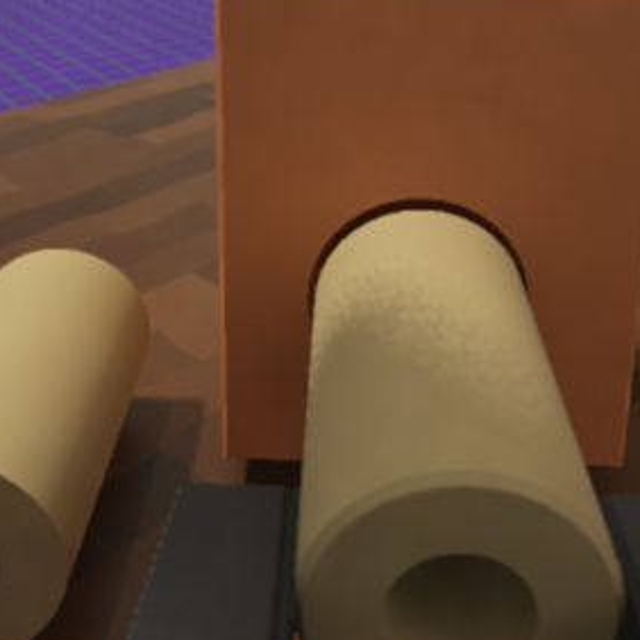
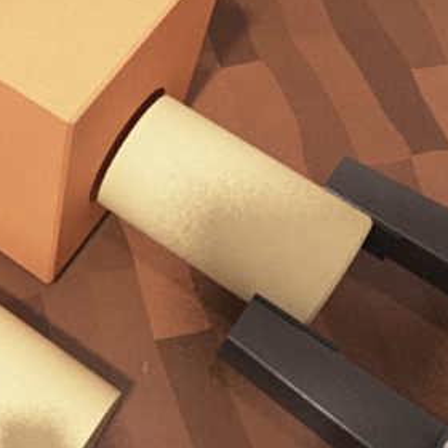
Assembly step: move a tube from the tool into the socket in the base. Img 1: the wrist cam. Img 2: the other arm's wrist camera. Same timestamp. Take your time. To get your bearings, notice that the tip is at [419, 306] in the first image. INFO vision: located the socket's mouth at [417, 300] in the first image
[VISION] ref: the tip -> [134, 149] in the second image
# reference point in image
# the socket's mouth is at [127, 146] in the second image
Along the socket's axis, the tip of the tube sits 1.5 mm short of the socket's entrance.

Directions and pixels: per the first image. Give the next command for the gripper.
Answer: It's lined up and straight, so push it straight in.
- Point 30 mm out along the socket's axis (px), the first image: [440, 464]
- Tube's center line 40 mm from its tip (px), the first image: [452, 563]
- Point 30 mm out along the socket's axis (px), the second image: [257, 227]
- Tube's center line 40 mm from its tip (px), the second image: [310, 261]
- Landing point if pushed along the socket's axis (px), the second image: [128, 146]
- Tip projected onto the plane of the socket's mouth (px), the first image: [418, 299]

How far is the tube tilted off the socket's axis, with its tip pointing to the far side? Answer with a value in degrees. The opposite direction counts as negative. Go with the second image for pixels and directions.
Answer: 0
